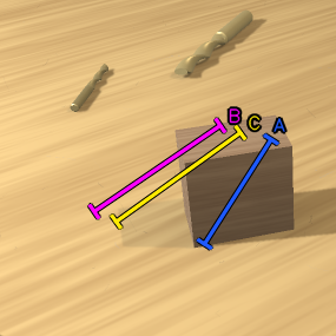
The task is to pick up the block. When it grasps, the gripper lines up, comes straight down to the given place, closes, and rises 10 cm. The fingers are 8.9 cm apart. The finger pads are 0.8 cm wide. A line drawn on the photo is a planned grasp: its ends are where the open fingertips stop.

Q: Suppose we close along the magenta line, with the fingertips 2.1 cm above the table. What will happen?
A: The fingers miss it, and close on air.
